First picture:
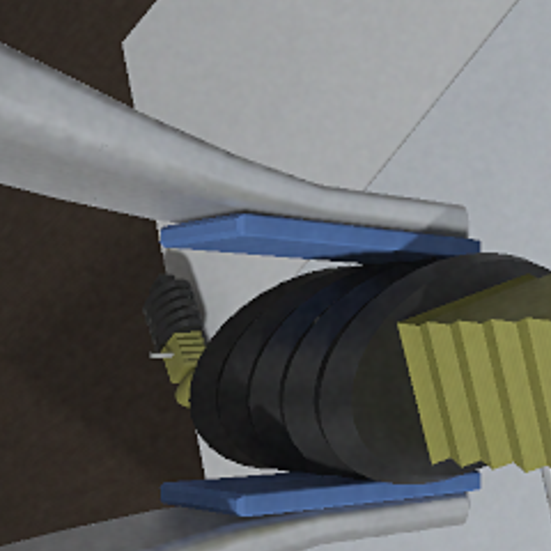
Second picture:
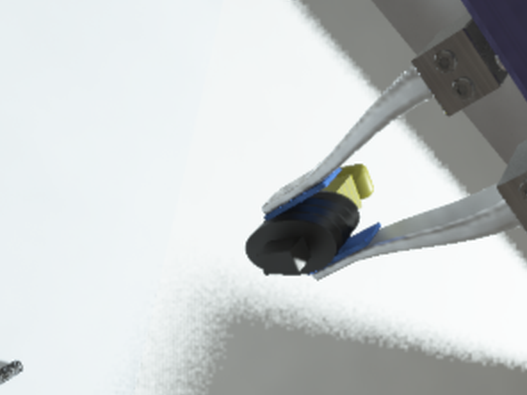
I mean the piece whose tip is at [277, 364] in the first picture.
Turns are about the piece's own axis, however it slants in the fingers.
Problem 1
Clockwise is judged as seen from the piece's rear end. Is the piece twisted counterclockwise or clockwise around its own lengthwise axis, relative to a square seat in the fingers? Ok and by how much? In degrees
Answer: Counterclockwise, 17.7°

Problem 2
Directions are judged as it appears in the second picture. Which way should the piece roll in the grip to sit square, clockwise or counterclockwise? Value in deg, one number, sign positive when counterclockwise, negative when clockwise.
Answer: +17.7

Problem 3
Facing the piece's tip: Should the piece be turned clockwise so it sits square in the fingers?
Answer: No
